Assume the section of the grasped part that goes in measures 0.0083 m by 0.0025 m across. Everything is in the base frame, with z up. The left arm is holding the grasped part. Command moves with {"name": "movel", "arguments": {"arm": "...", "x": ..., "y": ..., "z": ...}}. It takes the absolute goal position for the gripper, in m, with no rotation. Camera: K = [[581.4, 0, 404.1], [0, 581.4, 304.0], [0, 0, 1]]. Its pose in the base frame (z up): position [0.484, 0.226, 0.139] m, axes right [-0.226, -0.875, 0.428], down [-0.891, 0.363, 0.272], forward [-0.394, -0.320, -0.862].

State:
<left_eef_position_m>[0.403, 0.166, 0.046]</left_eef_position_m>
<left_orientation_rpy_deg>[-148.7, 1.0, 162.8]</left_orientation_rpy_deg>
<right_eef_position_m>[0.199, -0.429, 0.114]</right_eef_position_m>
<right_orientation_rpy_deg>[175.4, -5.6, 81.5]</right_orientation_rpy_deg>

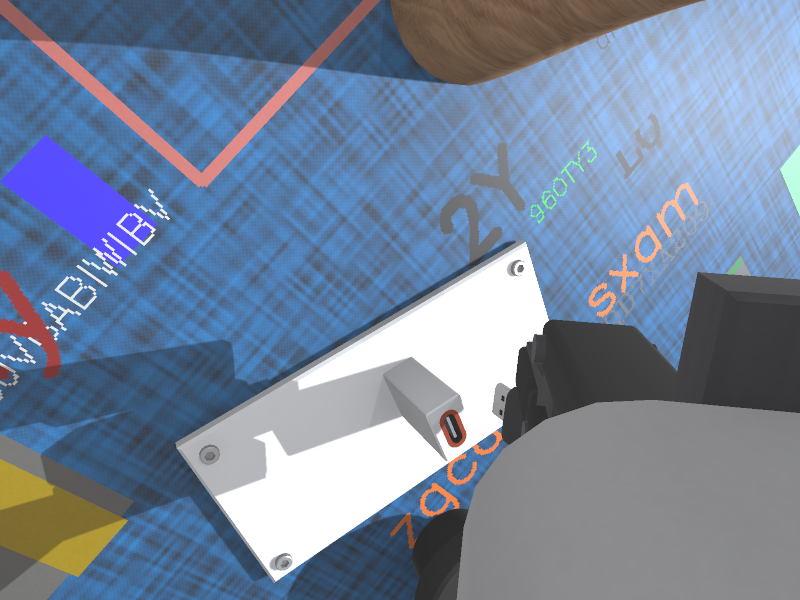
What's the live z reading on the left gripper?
0.046
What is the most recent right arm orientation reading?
[175.4, -5.6, 81.5]
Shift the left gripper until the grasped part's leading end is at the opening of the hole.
{"name": "movel", "arguments": {"arm": "left", "x": 0.397, "y": 0.177, "z": 0.041}}
